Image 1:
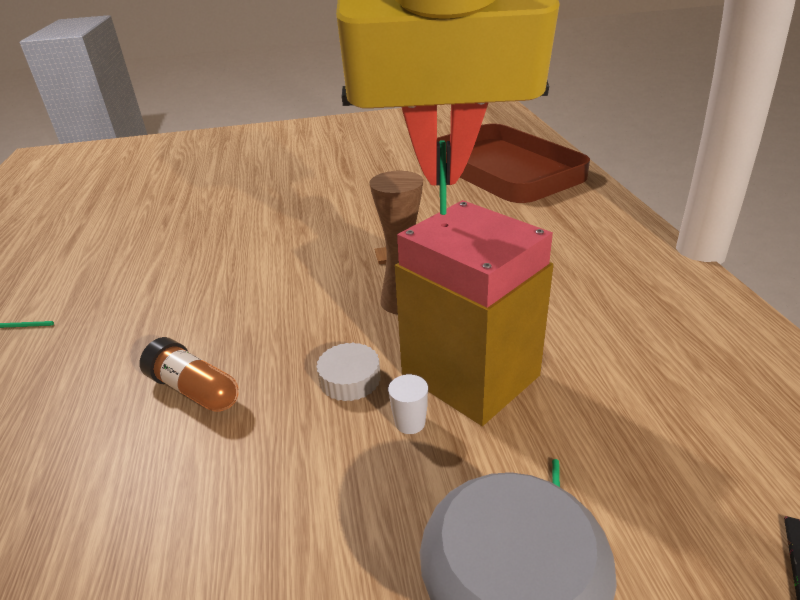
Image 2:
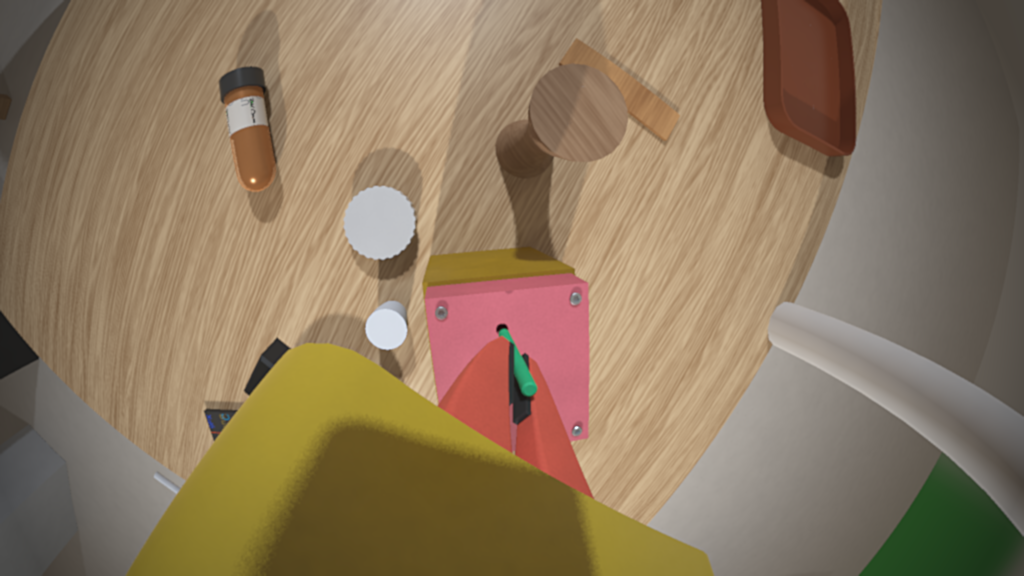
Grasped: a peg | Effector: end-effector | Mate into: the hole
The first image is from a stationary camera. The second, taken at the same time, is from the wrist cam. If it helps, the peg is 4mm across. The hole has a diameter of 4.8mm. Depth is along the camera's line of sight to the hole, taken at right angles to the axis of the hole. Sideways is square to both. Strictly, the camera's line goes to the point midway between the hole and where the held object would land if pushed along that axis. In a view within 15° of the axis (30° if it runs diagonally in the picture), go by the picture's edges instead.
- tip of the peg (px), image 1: (443, 214)
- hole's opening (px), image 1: (444, 225)
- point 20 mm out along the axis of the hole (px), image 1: (444, 195)
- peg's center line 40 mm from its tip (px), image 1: (442, 150)
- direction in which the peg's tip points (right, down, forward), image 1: [0.06, 0.82, 0.57]
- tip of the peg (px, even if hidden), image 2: (503, 334)
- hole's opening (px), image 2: (502, 329)
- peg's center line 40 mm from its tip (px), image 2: (525, 381)
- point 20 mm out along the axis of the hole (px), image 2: (510, 347)
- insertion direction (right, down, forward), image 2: [-0.16, -0.20, 0.97]
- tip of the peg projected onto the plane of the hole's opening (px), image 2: (500, 327)
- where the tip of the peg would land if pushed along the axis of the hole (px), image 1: (443, 225)

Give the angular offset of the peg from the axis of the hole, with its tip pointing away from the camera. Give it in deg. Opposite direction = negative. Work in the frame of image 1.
0.0

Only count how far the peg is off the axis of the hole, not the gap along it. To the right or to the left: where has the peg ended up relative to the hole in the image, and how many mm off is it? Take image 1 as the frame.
To the left, 1 mm

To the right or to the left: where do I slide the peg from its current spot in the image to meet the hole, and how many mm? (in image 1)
To the right, 1 mm
